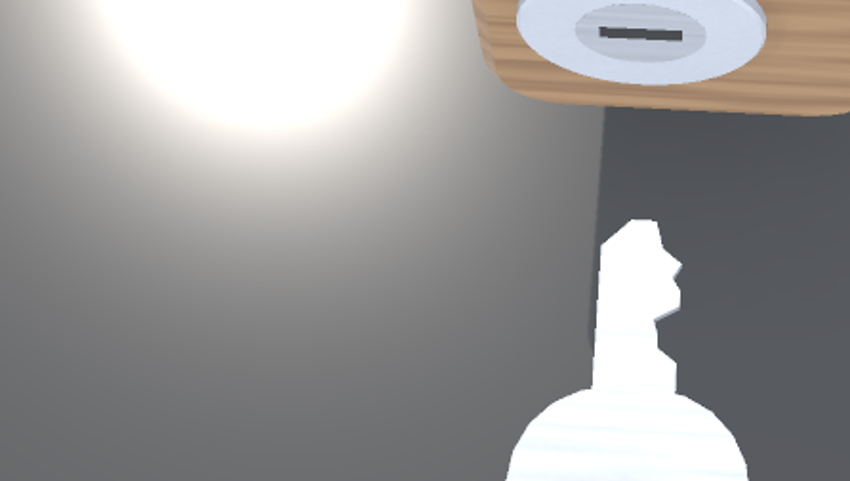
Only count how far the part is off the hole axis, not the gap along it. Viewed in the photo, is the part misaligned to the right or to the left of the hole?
Right
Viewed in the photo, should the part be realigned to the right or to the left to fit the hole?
Left
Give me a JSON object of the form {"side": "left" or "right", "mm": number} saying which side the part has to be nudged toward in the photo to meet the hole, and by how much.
{"side": "left", "mm": 1.8}
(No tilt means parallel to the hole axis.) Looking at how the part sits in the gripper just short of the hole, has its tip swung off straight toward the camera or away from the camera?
Its tip has swung 8° toward the camera.
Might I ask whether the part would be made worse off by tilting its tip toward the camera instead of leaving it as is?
Yes
